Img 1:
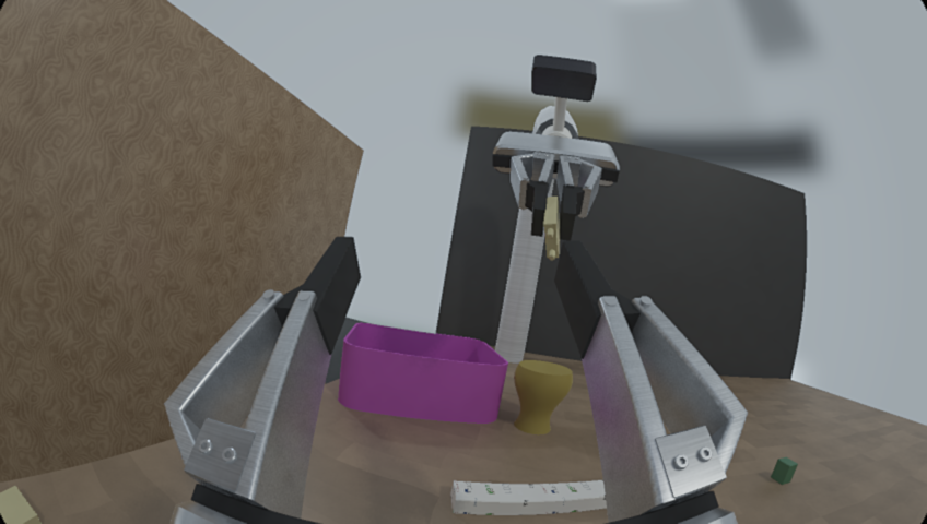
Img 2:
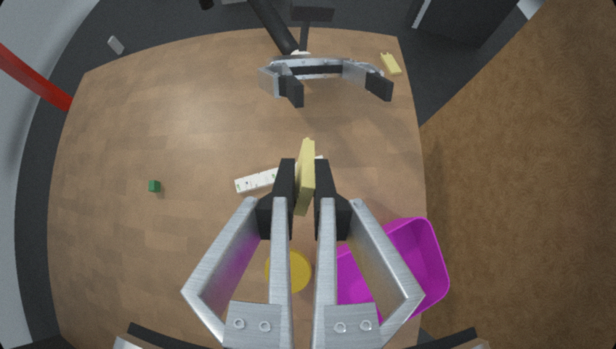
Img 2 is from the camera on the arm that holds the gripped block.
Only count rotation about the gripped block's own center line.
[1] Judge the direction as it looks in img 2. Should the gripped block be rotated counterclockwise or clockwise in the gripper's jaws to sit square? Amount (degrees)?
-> counterclockwise, 12°
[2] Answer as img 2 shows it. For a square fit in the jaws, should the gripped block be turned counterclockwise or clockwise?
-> counterclockwise
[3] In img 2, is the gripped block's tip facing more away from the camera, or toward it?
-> away
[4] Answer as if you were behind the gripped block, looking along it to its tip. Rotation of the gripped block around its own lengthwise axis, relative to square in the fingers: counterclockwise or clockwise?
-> clockwise
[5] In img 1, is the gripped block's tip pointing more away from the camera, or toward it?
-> toward
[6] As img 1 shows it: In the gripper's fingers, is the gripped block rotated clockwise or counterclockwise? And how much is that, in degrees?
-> counterclockwise, 12°
